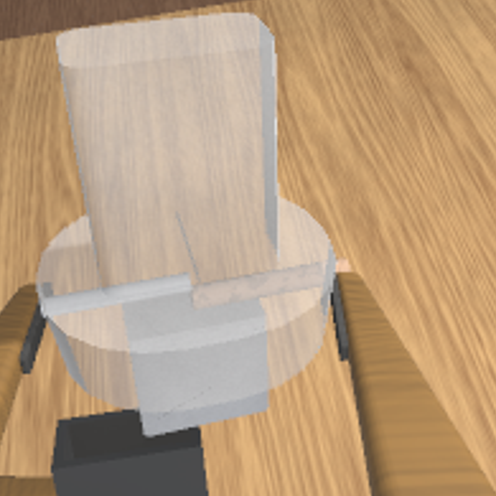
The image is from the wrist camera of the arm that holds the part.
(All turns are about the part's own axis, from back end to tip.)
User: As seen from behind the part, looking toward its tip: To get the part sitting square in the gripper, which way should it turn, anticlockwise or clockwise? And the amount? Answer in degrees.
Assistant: Clockwise, 13 deg
